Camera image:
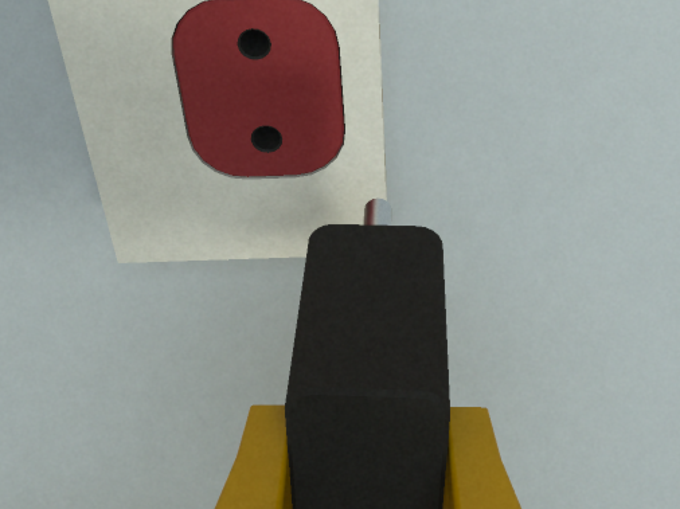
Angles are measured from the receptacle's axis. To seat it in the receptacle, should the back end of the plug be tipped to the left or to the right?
right

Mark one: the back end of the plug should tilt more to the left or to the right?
right

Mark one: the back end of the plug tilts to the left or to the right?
left

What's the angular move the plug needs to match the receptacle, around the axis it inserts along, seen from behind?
2.8 degrees counterclockwise

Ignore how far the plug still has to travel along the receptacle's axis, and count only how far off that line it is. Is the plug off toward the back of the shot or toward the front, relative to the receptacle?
Toward the back

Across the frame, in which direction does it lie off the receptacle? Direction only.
right

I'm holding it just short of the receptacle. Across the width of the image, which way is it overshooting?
To the right.
